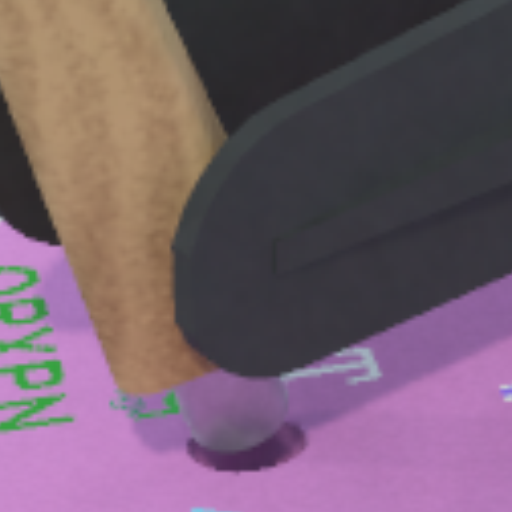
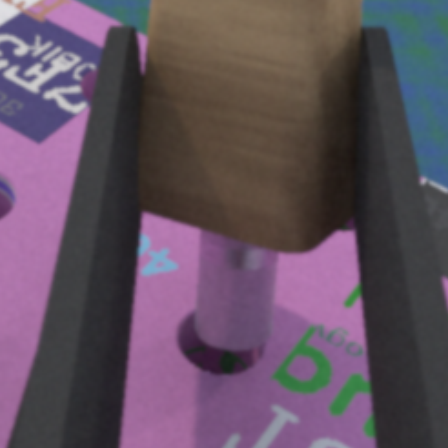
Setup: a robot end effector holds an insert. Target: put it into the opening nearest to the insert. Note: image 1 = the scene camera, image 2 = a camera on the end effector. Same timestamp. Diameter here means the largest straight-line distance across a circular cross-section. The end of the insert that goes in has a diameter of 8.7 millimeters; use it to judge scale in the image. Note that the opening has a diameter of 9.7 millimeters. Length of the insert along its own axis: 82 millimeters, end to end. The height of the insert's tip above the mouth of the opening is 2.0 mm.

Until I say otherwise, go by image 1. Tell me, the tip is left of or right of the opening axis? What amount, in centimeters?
0.04 cm left
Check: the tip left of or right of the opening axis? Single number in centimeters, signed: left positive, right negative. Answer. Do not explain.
0.04
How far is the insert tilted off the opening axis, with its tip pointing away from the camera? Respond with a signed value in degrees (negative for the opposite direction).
16
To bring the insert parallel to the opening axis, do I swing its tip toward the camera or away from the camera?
toward
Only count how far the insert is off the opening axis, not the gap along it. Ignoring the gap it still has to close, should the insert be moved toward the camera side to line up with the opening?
Yes
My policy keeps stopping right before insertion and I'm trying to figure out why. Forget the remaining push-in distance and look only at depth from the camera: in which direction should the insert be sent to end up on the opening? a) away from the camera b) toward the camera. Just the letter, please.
b
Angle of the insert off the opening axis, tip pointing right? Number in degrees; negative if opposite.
13
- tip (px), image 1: (240, 415)
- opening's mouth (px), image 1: (248, 442)
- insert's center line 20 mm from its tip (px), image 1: (166, 242)
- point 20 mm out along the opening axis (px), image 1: (225, 221)
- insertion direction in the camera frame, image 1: [0.08, 0.89, 0.44]
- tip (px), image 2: (233, 331)
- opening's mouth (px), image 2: (220, 338)
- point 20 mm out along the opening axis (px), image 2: (249, 213)
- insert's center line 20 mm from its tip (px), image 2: (245, 165)
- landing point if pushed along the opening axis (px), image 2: (230, 342)
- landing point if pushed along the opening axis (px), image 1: (243, 436)
